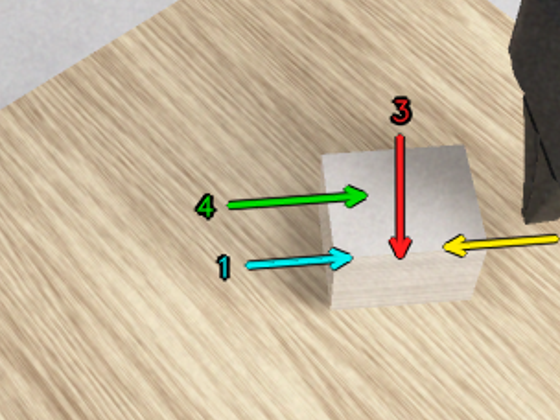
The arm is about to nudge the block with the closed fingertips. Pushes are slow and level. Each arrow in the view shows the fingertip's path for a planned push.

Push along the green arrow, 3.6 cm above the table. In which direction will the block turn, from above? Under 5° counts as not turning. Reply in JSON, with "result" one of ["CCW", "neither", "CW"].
{"result": "CW"}
